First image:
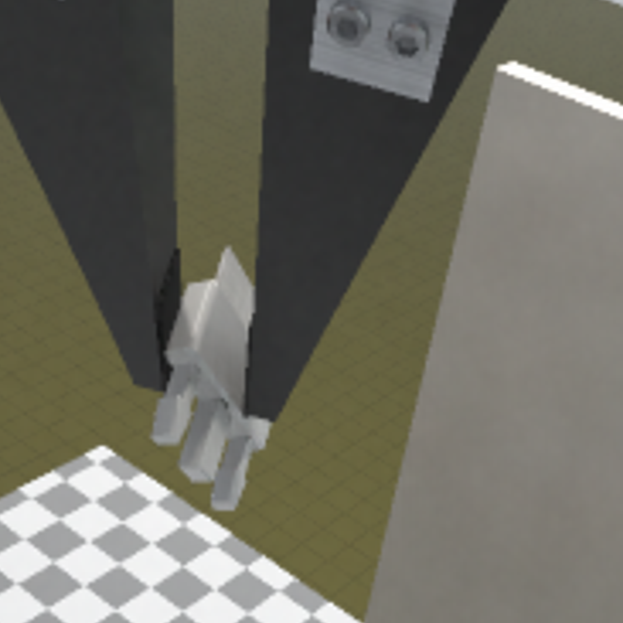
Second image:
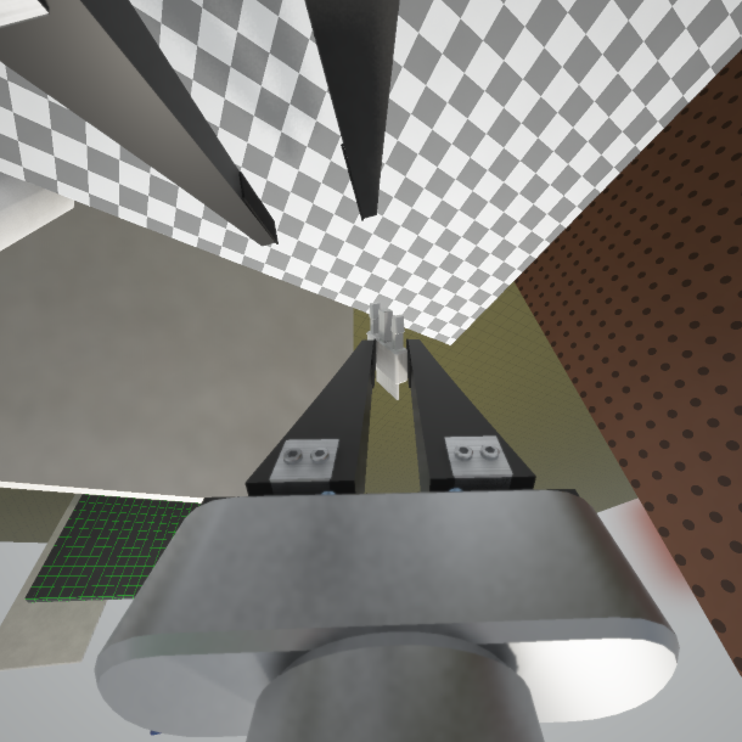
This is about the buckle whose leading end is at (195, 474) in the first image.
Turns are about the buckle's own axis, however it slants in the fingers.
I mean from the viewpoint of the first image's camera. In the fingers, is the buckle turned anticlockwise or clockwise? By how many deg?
30 degrees anticlockwise
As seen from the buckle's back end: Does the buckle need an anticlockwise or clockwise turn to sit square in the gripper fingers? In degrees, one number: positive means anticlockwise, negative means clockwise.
30
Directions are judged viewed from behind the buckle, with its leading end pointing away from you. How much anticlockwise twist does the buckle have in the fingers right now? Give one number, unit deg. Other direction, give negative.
-30
